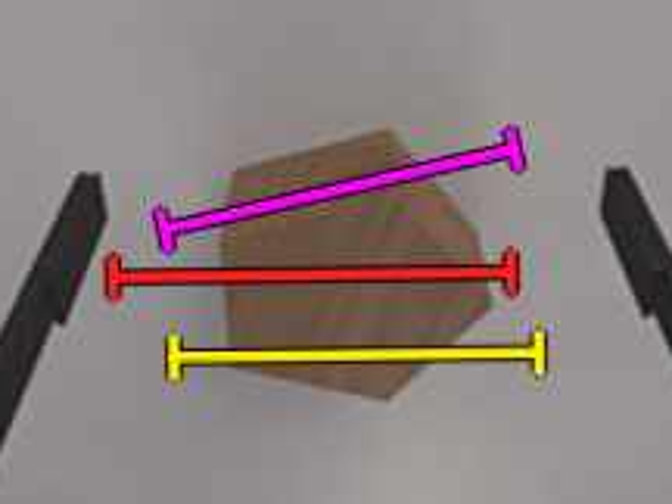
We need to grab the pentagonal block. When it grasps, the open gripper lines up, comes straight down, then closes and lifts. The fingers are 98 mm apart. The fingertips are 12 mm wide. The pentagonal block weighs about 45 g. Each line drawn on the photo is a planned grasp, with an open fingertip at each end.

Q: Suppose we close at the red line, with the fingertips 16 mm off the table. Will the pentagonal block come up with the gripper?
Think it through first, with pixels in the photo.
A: Open fingertips: (113, 277) and (510, 272)
Way in: clear.
The fingers overlap it by 10 mm from their tips.
Width at the pads: 63 mm
Once gripped, the pads press on it head-on.
Weight: about 45 g
Center of mass: (345, 267), 4 mm horizontally from the middle of where it's gripped
The pads can hold that.
Answer: Yes
